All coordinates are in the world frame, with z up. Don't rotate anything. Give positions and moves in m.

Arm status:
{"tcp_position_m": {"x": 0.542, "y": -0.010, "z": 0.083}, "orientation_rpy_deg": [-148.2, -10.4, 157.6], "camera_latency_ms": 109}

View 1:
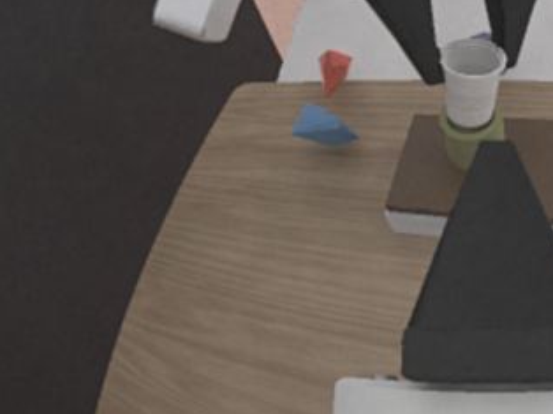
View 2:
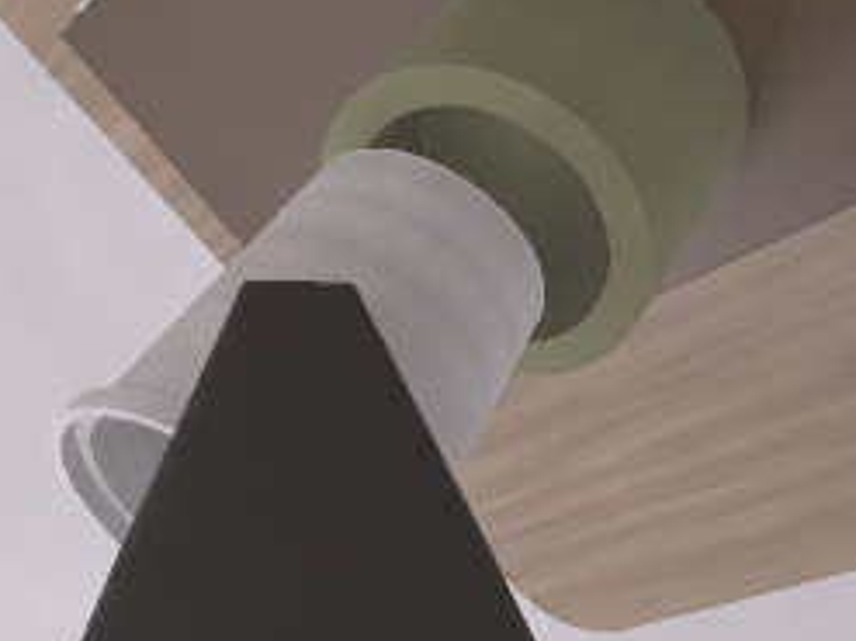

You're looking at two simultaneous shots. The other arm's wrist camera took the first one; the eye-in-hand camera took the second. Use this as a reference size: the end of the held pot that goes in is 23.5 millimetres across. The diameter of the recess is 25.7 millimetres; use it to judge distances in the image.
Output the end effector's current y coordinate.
-0.010 m
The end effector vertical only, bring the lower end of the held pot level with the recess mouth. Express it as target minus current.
{"x": 0.000, "y": 0.000, "z": -0.006}
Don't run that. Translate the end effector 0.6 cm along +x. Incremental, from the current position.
{"x": 0.006, "y": 0.000, "z": 0.000}
